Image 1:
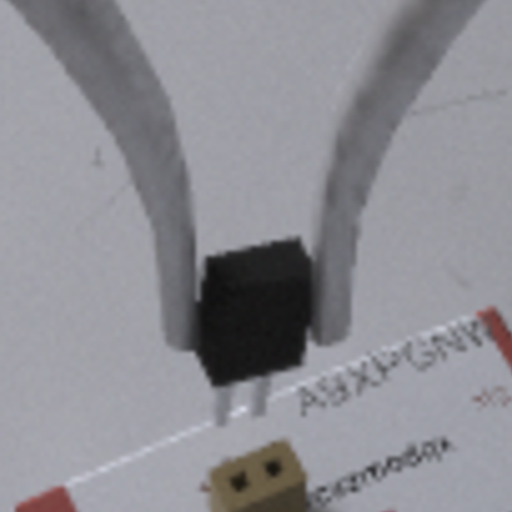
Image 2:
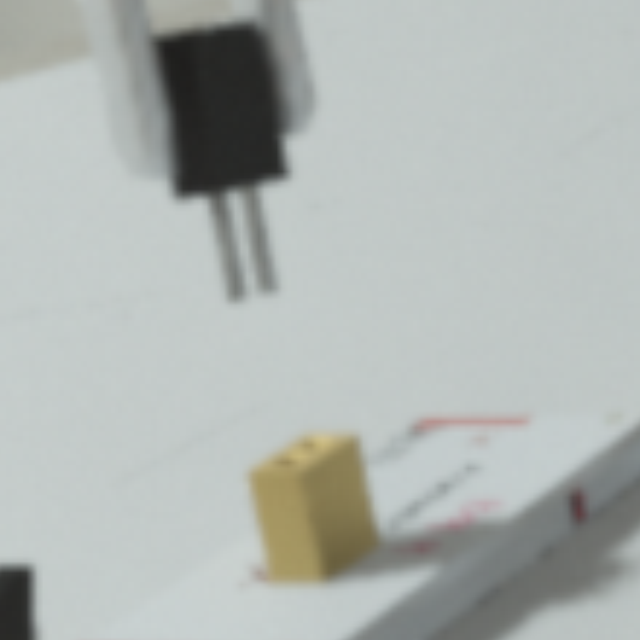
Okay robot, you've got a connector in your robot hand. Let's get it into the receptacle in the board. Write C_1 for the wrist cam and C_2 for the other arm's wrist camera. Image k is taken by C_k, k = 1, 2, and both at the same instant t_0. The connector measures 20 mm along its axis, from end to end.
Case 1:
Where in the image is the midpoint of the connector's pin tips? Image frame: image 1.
(238, 417)
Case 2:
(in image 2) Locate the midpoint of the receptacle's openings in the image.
(302, 452)
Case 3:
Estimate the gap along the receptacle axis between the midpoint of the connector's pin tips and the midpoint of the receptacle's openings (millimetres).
12.7
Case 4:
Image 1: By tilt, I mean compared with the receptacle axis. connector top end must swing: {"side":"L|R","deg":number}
{"side":"L","deg":6.1}
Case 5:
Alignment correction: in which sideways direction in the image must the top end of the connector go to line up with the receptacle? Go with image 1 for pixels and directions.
Left
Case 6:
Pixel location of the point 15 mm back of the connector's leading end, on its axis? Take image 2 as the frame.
(214, 95)
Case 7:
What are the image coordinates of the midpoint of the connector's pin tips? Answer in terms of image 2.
(253, 297)
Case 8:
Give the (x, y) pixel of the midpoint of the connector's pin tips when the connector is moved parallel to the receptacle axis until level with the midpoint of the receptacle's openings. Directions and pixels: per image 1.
(239, 481)
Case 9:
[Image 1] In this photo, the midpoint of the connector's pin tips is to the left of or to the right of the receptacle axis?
left
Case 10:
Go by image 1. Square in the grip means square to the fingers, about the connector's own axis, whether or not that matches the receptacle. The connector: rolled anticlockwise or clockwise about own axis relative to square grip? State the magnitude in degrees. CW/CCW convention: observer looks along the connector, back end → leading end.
Hard to tell from this view: somewhere between 11.0 deg anticlockwise and 39.0 deg anticlockwise. I'd look again from closer, or from another side.
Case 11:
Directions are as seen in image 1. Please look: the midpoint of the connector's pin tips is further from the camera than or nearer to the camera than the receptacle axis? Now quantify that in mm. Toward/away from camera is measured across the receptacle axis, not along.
0.7 mm nearer
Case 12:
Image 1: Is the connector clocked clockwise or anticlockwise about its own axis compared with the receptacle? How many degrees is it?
Unclear from this view: somewhere between 11.0 deg clockwise and 17.0 deg anticlockwise. I'd look again from closer, or from another side.
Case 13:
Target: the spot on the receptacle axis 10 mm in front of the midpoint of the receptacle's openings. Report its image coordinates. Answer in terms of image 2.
(275, 324)
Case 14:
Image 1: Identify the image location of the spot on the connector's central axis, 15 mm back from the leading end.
(256, 305)
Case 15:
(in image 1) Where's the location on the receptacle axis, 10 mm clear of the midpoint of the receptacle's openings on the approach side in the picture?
(257, 424)
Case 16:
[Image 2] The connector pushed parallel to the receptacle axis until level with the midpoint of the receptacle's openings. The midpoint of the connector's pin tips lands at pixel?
(288, 461)
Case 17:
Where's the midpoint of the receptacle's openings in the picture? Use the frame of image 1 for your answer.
(257, 474)
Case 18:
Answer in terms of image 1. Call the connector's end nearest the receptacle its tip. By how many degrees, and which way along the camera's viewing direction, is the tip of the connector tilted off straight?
8.9° toward the camera
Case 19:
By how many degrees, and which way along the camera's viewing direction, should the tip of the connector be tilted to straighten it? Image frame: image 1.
8.9° away from the camera
